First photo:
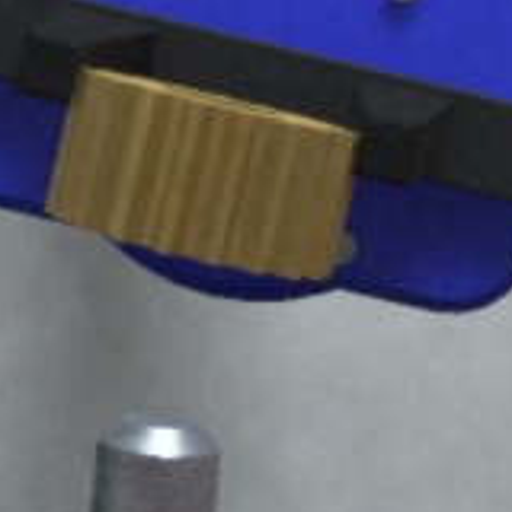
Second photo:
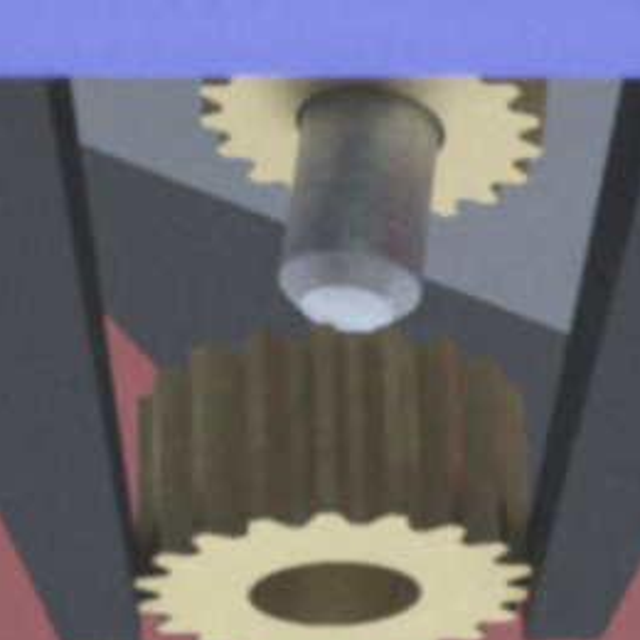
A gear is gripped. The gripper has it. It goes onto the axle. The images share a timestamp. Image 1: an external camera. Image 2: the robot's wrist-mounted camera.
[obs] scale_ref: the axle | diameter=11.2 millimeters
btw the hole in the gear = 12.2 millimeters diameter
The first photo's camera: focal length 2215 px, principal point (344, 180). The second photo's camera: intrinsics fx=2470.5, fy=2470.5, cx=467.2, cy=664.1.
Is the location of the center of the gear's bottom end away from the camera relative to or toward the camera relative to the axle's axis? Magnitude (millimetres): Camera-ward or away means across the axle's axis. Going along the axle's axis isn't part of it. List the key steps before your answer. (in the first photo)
The first photo: leading end at (188, 243), axle at (161, 421)
The second photo: leading end at (330, 415), axle at (347, 309)
Let g be the gap along the axis, d the offset away from the first photo's camera, and s the offset to the right in the first photo
s ≈ 0.9 mm
In the first photo it looks 17.1 mm out along the axis: 0.98 g + 0.18 d = 17.1
In the second photo it looks 7.6 mm out along the axis: 0.88 g - 0.47 d - 0.04 s = 7.6
Solving: g = 15.2 mm, d = 12.2 mm
Answer: 12.2 mm away

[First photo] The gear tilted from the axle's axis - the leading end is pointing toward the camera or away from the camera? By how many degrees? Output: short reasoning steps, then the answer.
If it were straight, the gear would be seen about 84° from end-on
It's seen about 84° from end-on
Its rear end leans 84 - 84 = 0°
Answer: 0°

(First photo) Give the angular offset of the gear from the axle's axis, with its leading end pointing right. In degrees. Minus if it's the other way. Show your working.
Leading end at (188, 243)
10 mm back along its center line: (212, 141)
If it were straight, that would be at (198, 139)
The difference has a component of 14.9 px right
At about 10.57 px/mm, that's 14.9 / 10.57 = 1.4 mm
Its rear end leans asin(1.4 / 10) = 8° that way, so its leading end points left
Answer: -8
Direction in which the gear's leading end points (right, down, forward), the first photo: [-0.24, 0.97, 0.06]
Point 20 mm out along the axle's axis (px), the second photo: (316, 542)
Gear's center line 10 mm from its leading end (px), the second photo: (333, 543)
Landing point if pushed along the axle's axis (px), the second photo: (354, 231)
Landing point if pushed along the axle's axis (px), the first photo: (173, 399)
